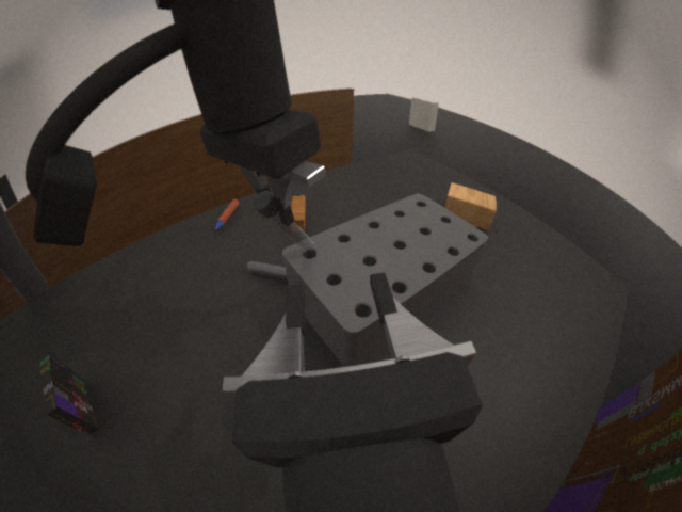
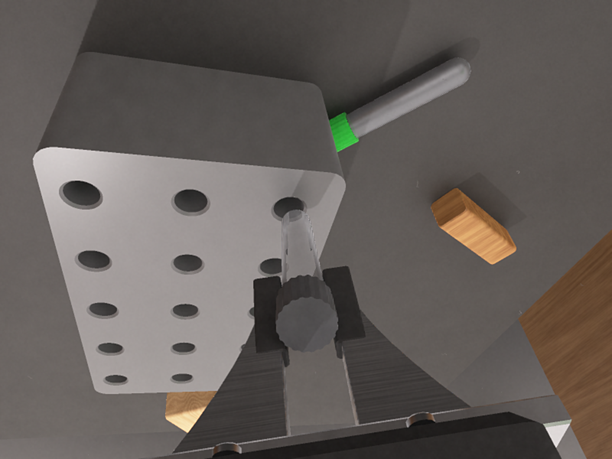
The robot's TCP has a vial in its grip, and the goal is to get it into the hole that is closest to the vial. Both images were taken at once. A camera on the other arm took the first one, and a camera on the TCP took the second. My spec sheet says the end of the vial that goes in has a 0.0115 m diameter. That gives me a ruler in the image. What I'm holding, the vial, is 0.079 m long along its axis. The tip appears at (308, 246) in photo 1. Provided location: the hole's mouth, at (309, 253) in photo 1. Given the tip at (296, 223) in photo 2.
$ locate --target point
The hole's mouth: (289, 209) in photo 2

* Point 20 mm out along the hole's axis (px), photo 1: (308, 236)
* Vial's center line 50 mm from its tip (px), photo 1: (282, 220)
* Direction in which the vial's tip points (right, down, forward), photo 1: [0.29, 0.35, 0.89]
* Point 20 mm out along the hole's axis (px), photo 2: (294, 248)
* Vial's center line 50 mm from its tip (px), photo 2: (301, 273)
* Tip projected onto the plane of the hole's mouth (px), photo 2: (294, 211)
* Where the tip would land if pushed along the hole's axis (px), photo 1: (309, 251)
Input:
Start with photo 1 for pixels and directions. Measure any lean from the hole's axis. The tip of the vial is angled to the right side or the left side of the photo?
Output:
It is angled to the right side.
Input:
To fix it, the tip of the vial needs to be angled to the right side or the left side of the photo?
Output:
It needs to be angled to the left side.
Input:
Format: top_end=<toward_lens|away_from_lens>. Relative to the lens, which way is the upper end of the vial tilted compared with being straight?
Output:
top_end=toward_lens
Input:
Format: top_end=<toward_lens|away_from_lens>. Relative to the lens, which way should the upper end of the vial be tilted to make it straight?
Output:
top_end=away_from_lens
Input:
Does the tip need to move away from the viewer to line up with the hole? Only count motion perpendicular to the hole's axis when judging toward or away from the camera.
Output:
No
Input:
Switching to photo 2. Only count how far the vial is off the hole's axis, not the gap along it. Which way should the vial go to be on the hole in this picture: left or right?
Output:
left
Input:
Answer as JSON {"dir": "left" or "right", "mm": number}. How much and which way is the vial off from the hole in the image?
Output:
{"dir": "right", "mm": 2.0}
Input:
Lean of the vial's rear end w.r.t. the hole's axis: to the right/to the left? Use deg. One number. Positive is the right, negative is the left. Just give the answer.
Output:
-1
